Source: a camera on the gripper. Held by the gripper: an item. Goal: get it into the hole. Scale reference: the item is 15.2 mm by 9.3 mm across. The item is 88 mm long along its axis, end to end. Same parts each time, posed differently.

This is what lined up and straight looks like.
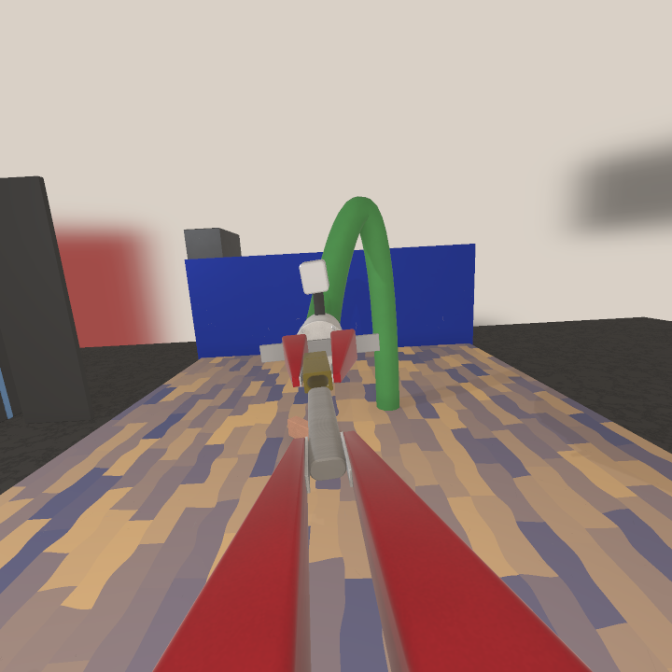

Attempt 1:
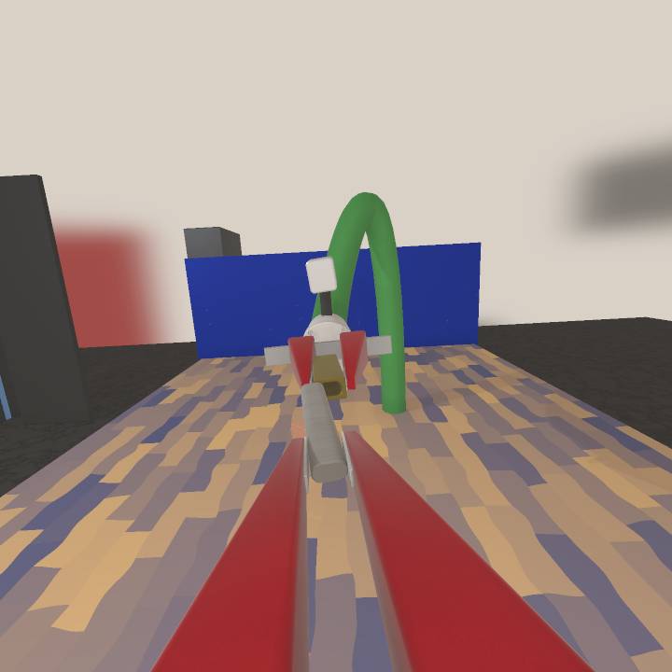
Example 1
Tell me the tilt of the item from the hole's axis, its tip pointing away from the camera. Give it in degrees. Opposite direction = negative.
-3

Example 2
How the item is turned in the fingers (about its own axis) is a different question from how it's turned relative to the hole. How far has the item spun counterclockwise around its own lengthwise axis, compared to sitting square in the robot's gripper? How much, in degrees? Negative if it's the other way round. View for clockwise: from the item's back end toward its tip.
0

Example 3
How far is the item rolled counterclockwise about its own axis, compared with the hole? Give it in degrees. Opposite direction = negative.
0

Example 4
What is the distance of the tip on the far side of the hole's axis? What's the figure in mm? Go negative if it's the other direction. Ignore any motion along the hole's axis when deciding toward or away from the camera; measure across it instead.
-3

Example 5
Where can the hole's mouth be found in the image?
(330, 389)

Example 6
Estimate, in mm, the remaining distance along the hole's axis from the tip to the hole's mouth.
2 mm

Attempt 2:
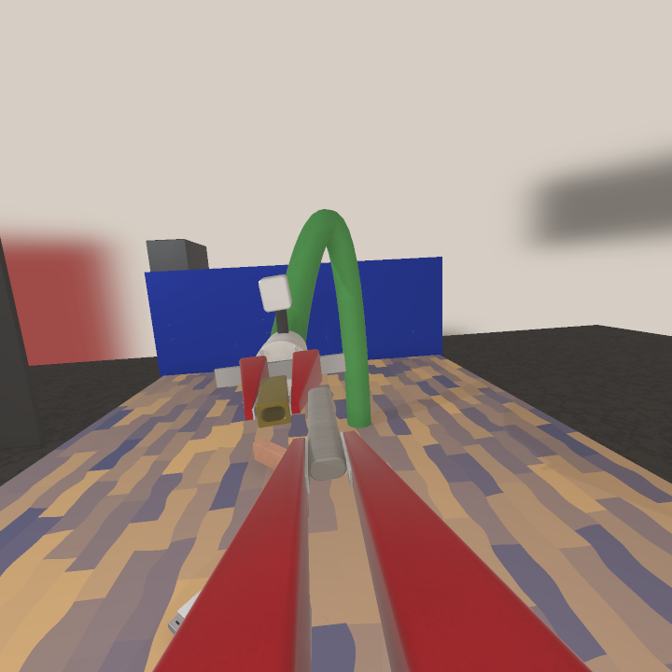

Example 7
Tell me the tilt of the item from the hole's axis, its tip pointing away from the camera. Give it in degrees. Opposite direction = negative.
-1

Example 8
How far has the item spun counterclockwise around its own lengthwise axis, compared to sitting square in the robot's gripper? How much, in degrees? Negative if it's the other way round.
0

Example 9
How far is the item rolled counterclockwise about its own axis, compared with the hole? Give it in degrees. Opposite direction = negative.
0

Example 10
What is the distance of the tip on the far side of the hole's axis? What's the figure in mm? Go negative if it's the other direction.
-8

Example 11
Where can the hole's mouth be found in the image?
(273, 414)

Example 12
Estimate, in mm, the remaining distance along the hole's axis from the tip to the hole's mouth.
1 mm

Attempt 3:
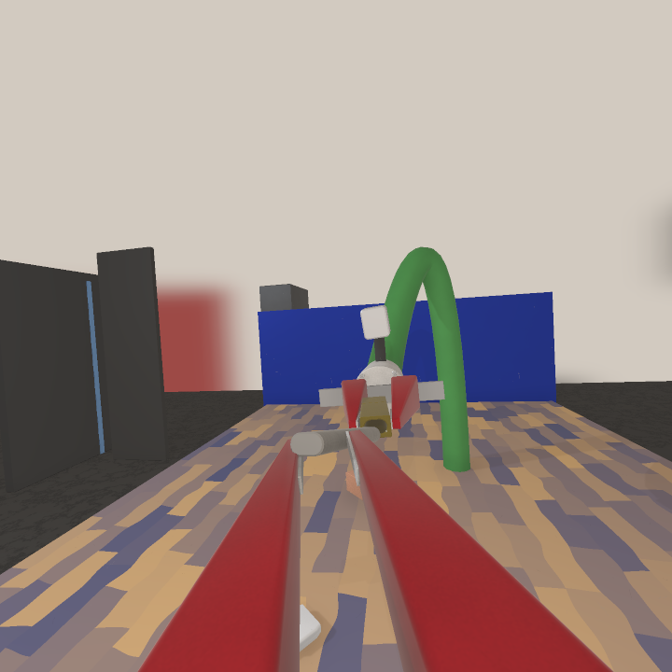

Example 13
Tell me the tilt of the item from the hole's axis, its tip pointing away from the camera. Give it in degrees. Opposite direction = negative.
14

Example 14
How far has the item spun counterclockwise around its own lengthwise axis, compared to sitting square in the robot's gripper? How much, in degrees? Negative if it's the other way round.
-6

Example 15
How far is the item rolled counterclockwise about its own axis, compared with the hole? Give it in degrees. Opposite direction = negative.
0

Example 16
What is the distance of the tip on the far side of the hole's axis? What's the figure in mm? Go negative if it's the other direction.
0

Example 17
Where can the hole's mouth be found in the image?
(375, 427)

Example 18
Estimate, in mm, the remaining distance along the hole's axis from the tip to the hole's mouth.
16 mm

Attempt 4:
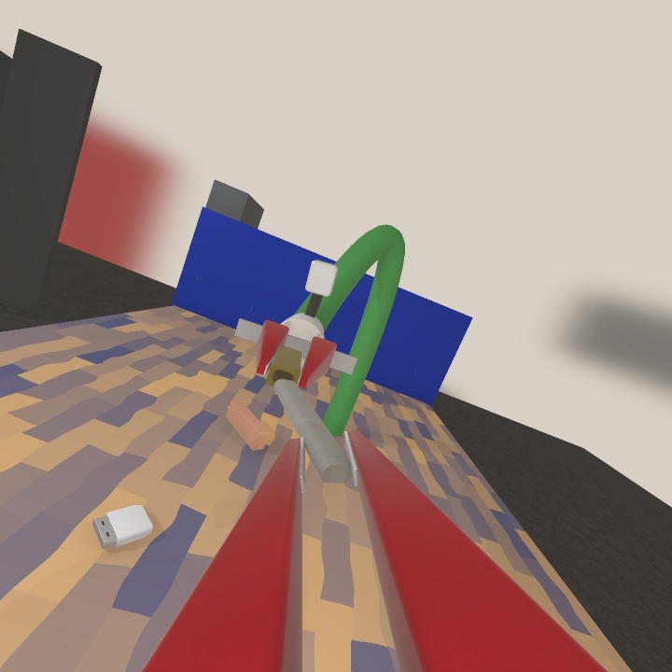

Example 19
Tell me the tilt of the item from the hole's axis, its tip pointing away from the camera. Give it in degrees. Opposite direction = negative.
-2

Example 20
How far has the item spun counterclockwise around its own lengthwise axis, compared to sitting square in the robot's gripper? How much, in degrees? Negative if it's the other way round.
-27

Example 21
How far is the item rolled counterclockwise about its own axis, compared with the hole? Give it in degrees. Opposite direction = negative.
0

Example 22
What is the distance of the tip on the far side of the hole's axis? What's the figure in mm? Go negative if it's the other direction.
-1

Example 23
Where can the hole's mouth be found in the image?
(282, 378)

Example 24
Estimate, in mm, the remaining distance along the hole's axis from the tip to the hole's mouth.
18 mm

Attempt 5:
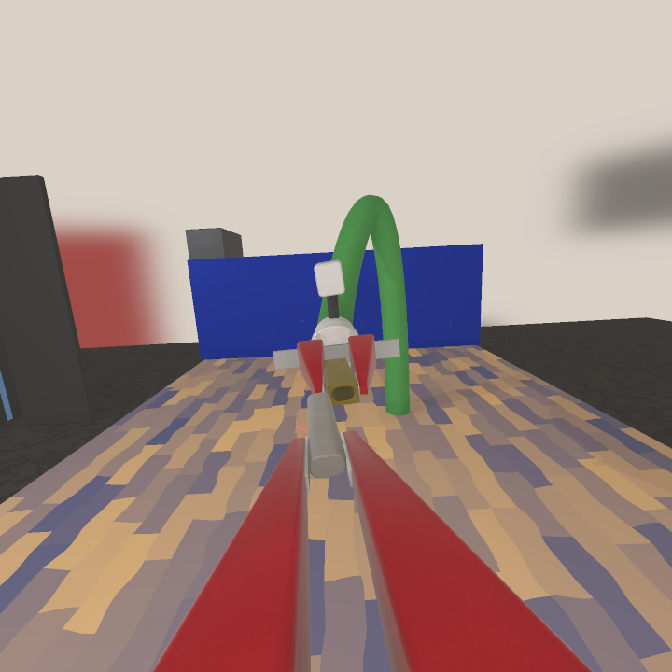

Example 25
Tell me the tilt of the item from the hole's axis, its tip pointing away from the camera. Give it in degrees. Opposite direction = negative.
3

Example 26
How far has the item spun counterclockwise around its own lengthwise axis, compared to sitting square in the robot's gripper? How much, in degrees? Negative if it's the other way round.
0

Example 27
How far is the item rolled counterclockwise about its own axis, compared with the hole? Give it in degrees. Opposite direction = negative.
0

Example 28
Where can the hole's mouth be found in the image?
(343, 394)

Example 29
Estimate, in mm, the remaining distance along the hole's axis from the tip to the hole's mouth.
3 mm

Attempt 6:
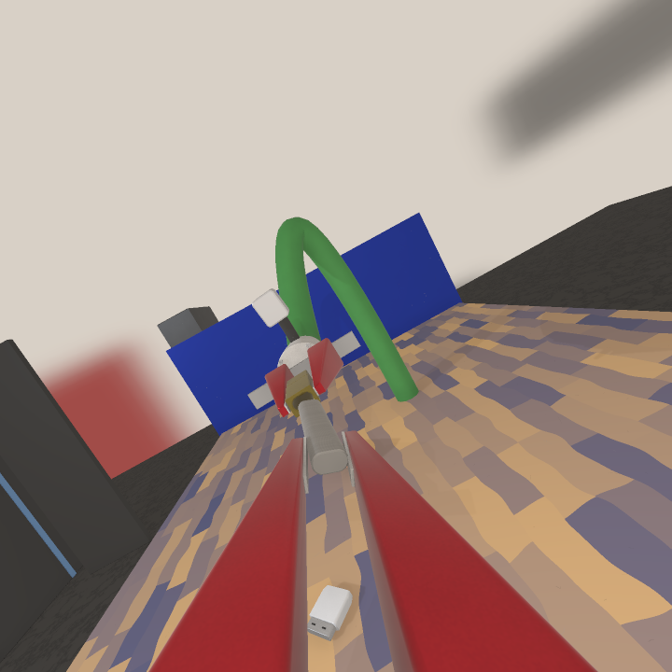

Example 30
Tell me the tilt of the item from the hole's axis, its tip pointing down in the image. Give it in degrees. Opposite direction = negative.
1

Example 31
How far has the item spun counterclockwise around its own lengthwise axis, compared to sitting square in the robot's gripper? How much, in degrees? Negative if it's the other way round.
0

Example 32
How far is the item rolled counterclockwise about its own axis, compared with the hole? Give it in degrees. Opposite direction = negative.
-25

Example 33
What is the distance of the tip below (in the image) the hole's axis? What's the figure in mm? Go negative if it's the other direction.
-1

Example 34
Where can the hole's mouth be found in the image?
(303, 401)

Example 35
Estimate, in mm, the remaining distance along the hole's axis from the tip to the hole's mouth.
Can't tell exactly from nearly end-on: roughly 1 to 26 mm. A side view would help.

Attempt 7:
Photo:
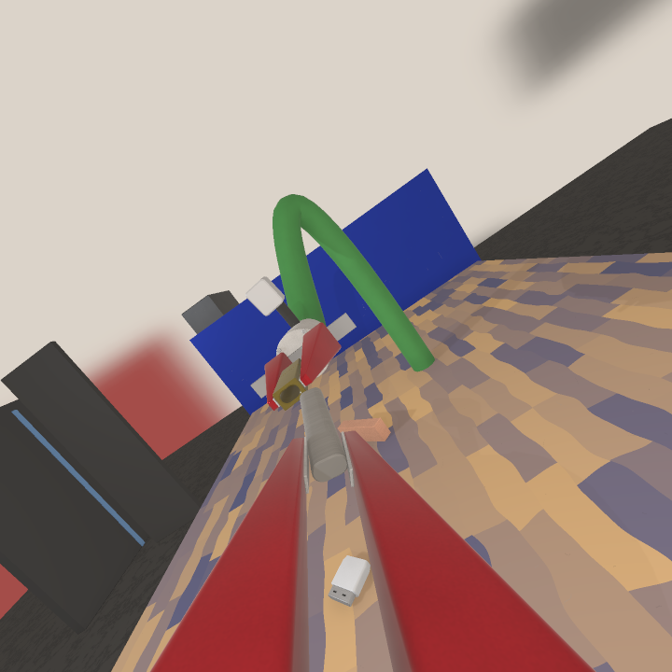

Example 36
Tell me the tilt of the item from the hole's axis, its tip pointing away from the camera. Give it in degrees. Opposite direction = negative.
0

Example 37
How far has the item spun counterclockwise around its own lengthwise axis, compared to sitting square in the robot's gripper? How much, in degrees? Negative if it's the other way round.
16

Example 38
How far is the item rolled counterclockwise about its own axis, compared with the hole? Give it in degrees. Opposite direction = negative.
-16

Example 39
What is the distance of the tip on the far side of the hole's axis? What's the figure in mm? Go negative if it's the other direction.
-7

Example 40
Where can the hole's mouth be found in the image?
(290, 394)

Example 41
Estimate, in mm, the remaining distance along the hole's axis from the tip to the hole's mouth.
19 mm
